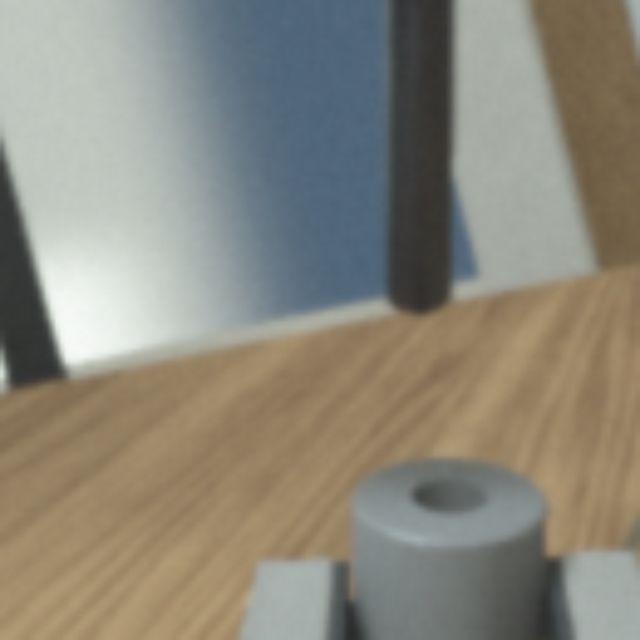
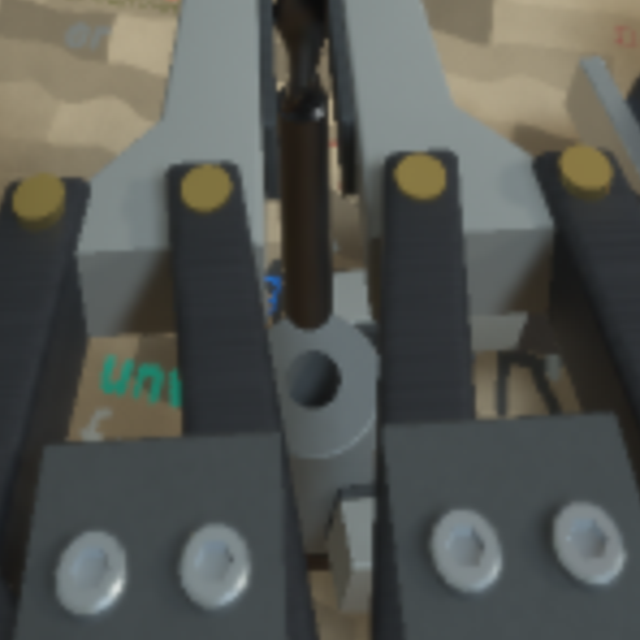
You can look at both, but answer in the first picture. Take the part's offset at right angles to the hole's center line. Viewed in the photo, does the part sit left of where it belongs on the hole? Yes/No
Yes

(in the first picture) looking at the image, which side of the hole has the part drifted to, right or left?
left

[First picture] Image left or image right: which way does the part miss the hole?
Image left
